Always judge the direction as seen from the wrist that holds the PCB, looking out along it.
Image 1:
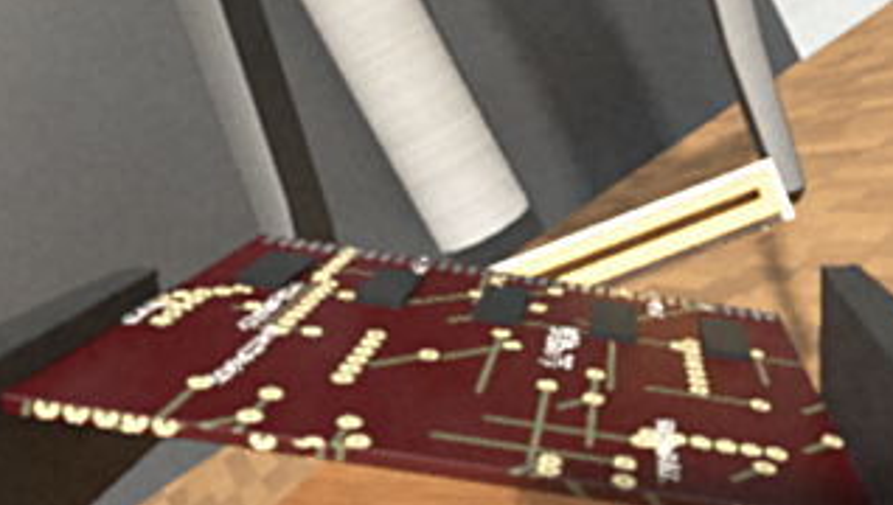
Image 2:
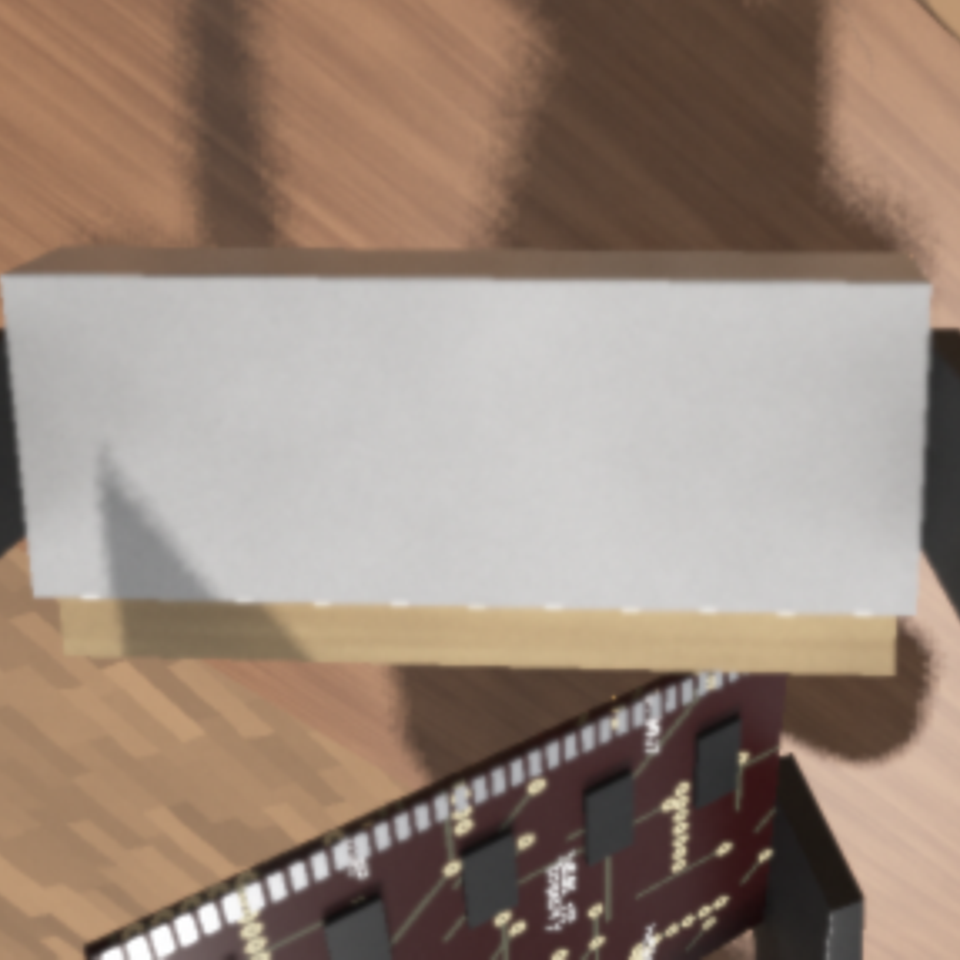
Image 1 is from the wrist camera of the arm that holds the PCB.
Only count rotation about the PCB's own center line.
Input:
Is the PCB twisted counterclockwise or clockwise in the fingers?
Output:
Clockwise
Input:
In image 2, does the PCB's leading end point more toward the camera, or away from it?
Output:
Toward
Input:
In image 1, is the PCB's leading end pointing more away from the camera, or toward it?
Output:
Away
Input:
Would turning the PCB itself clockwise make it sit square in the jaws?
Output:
No
